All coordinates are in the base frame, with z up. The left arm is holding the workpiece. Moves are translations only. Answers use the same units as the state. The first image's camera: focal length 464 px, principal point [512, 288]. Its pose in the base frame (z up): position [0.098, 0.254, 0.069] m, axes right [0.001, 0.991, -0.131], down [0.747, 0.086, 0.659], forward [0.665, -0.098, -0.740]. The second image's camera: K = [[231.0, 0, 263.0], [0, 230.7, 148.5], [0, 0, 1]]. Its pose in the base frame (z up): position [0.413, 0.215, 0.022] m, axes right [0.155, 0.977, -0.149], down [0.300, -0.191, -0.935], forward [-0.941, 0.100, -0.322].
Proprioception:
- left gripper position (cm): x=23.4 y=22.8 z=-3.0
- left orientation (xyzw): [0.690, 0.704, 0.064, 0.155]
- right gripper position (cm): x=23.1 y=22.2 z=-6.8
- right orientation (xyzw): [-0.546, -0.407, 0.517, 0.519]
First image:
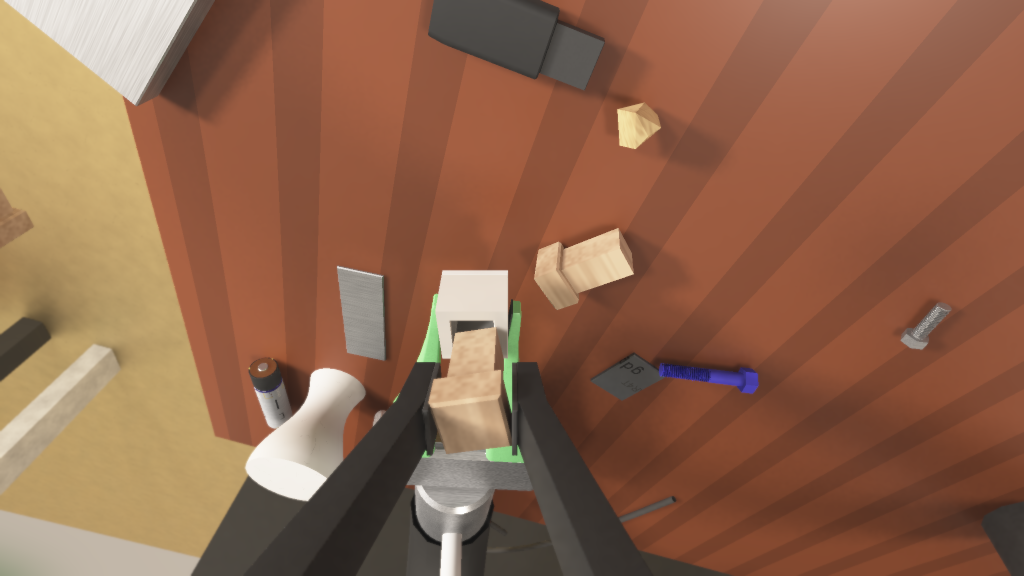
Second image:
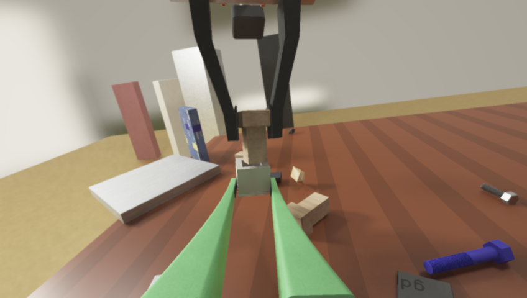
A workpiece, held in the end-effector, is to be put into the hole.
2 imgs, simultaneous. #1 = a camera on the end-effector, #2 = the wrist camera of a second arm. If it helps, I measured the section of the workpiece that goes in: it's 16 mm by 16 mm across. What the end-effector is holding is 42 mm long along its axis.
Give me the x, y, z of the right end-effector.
x=23.1 y=22.2 z=-6.8

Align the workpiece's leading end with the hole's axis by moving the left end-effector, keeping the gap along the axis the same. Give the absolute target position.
x=23.0 y=22.5 z=-3.0
